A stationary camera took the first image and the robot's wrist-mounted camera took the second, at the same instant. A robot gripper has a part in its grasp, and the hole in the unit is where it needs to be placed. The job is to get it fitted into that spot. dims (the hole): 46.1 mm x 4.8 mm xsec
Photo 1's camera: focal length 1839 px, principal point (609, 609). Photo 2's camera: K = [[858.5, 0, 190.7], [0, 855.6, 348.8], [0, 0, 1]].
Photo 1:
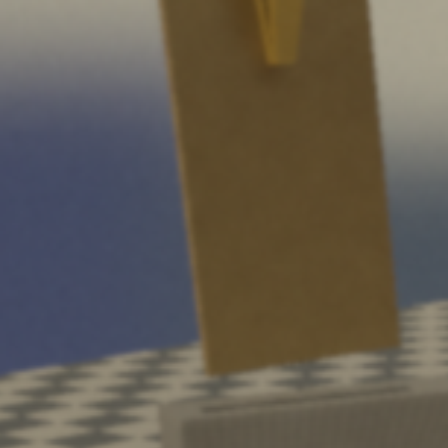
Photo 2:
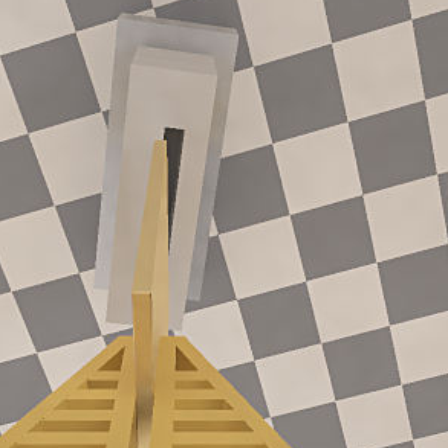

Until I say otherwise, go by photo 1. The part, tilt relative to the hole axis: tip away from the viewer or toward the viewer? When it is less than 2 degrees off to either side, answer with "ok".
ok
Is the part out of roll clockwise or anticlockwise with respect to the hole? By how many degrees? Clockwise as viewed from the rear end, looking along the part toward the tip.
anticlockwise, 8 degrees
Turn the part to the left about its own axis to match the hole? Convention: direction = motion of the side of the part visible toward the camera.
yes
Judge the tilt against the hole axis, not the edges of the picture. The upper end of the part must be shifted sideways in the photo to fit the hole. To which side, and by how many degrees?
Right, 2°
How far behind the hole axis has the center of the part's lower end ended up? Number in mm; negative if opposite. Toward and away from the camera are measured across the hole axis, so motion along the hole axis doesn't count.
0.1
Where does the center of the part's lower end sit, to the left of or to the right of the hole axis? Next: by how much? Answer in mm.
0.0 mm
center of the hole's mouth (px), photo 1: (308, 399)
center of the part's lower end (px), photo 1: (305, 360)
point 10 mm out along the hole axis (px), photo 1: (305, 352)
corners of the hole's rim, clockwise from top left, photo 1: (198, 408), (406, 386), (414, 389), (204, 412)
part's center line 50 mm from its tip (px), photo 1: (279, 116)
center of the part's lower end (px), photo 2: (162, 230)
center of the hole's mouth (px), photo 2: (163, 220)
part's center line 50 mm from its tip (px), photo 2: (154, 321)
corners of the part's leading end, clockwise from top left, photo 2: (154, 139), (166, 139), (169, 313), (158, 313)
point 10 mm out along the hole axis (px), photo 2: (162, 233)
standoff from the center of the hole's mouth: 8.1 mm
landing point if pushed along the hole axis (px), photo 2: (162, 220)
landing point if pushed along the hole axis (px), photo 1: (308, 399)
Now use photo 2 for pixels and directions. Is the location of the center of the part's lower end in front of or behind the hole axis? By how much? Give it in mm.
0.0 mm
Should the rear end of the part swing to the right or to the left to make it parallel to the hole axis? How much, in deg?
0 degrees
